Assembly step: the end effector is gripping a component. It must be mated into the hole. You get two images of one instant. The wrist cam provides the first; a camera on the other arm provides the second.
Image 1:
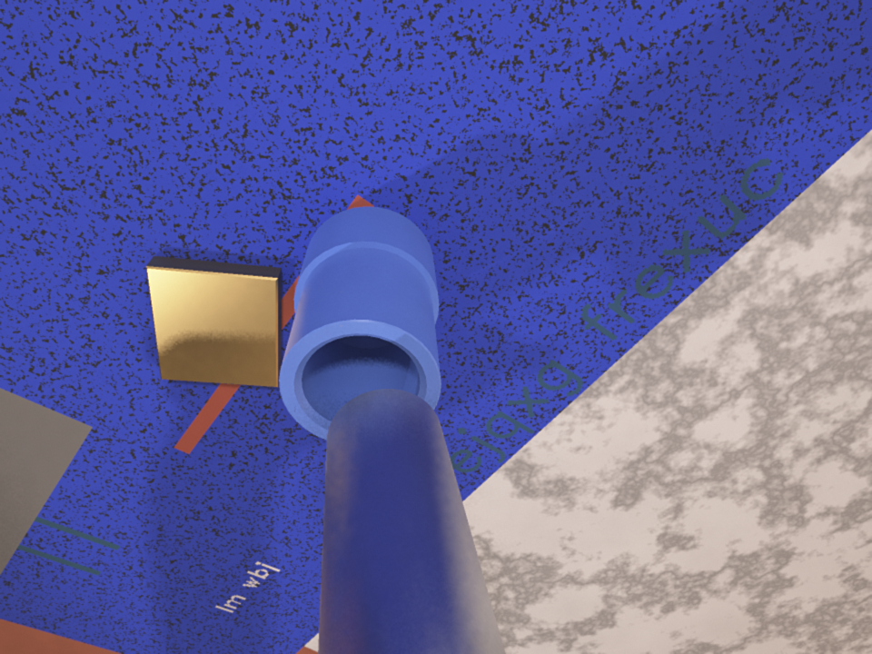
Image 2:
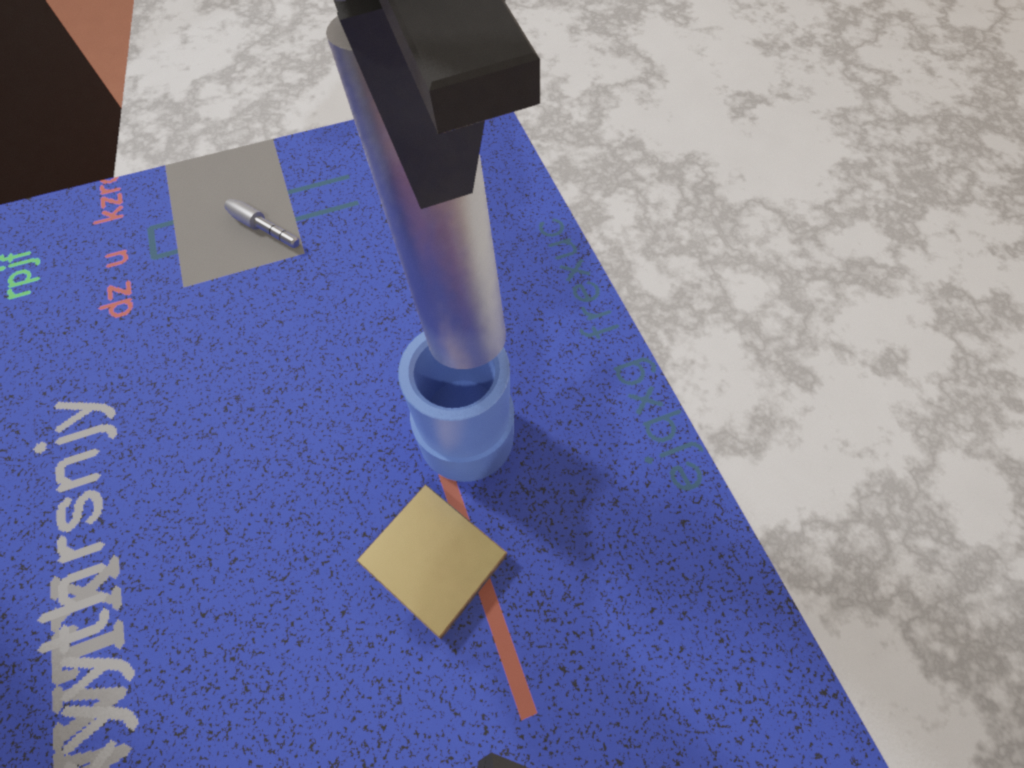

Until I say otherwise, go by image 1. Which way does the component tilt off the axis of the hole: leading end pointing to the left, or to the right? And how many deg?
left, 4.2°
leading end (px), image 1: (385, 439)
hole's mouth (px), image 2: (454, 368)
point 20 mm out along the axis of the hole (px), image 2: (448, 340)
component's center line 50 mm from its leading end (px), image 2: (438, 217)
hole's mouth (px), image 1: (361, 388)
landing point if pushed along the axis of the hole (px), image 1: (385, 396)
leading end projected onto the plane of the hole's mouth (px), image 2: (470, 359)
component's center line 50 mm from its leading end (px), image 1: (406, 620)
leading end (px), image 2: (467, 338)
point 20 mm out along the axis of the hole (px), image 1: (356, 444)
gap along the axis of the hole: 15.6 mm
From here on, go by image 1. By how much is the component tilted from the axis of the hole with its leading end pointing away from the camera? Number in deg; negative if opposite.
9.9
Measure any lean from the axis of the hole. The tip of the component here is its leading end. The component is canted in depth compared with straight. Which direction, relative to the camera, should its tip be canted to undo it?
Toward the camera
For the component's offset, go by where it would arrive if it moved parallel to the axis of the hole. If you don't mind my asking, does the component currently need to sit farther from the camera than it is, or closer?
closer
